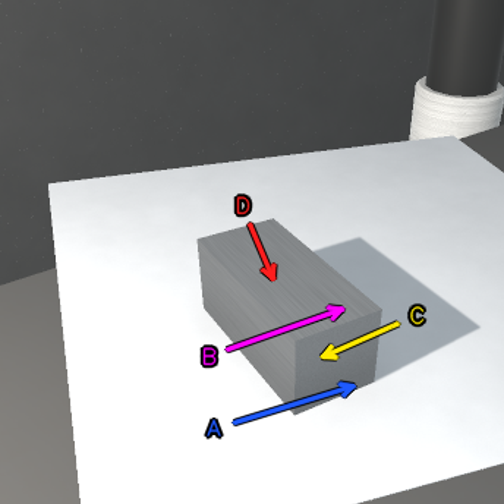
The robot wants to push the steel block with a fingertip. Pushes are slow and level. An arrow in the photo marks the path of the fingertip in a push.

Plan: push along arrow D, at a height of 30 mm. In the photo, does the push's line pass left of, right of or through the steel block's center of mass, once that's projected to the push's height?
Through it

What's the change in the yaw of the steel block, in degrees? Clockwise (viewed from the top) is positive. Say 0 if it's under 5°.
0
